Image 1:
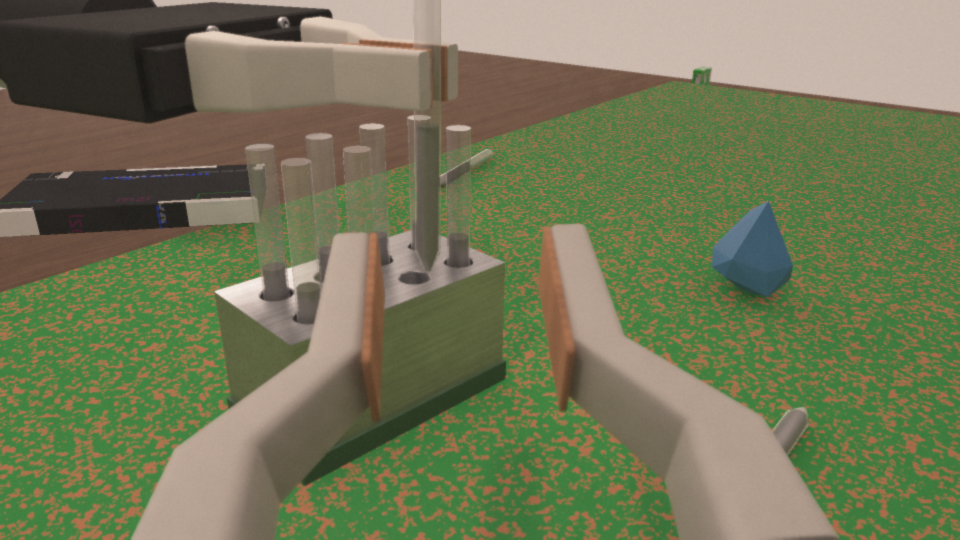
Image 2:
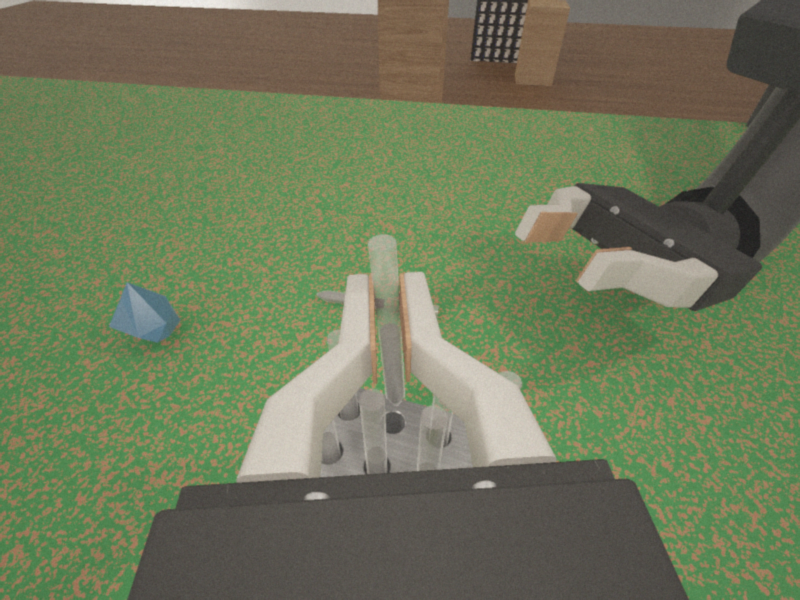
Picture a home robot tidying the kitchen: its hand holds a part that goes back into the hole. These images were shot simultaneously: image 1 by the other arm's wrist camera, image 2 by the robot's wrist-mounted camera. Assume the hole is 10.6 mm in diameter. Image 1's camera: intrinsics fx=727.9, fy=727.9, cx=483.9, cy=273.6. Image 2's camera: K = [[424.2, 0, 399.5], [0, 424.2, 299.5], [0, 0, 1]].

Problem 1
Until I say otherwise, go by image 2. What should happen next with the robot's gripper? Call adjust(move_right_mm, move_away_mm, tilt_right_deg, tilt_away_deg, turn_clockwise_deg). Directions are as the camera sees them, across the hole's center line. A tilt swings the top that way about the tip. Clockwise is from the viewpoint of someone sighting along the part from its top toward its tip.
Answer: adjust(-1.5, -6.4, 3, 1, 0)

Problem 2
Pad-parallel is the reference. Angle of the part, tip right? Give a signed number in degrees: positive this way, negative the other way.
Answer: 3
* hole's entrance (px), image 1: (414, 277)
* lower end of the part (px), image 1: (428, 272)
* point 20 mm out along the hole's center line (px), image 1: (412, 222)
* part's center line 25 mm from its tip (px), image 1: (427, 200)
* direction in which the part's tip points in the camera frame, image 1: [-0.03, 0.93, 0.37]
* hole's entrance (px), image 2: (392, 422)
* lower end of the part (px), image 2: (396, 404)
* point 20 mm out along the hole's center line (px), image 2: (392, 396)
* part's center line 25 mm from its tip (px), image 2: (393, 370)
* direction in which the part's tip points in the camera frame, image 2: [0.04, 0.70, 0.71]
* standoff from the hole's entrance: 3.8 mm
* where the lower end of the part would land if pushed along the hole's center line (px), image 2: (396, 408)
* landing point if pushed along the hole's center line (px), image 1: (428, 283)

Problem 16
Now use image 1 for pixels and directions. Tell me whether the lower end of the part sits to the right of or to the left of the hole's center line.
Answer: right

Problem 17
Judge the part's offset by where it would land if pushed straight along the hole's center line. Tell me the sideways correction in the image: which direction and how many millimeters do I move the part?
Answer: Left, 4.6 mm

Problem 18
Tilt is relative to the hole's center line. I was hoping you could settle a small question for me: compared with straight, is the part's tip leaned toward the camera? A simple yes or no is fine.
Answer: Yes

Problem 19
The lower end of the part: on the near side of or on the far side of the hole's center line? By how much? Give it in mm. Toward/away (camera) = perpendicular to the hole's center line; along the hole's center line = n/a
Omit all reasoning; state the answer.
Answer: 4.7 mm to the near side
